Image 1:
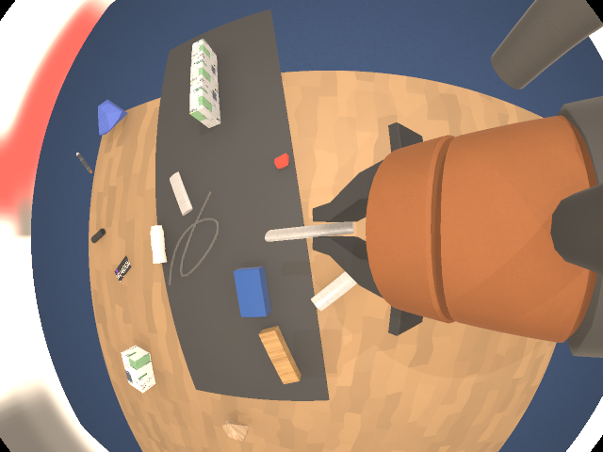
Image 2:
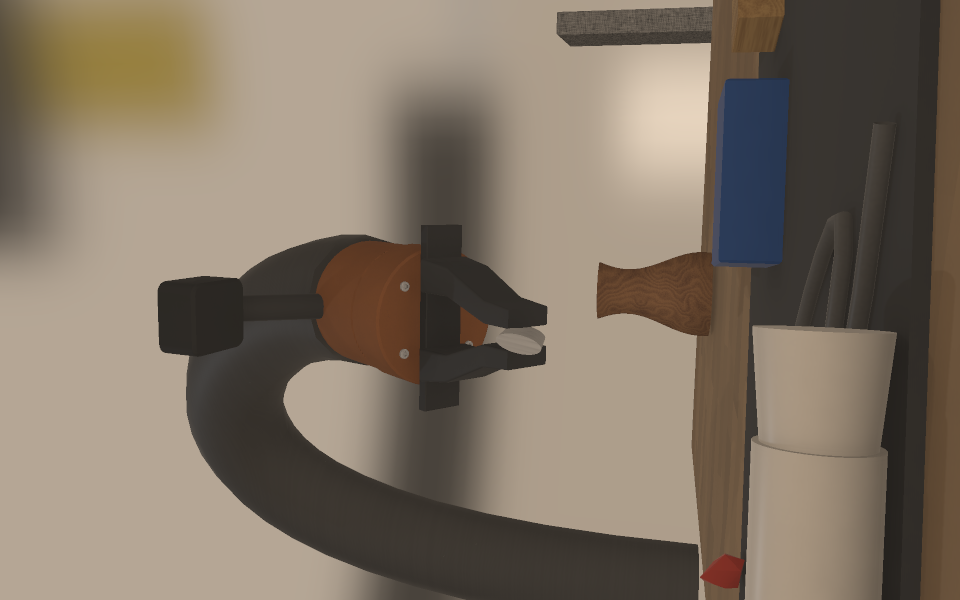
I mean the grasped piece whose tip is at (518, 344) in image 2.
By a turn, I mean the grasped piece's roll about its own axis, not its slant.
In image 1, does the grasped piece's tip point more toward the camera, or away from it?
away
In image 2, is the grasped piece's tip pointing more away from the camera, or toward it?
toward
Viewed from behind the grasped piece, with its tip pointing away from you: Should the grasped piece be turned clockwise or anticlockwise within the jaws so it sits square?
clockwise
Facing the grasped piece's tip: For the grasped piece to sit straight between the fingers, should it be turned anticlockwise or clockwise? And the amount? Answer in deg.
anticlockwise, 12°
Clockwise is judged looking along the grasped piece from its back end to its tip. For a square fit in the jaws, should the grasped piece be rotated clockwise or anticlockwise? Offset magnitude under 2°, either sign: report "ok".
clockwise
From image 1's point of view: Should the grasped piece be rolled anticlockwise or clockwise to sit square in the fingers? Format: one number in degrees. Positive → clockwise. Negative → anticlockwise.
12
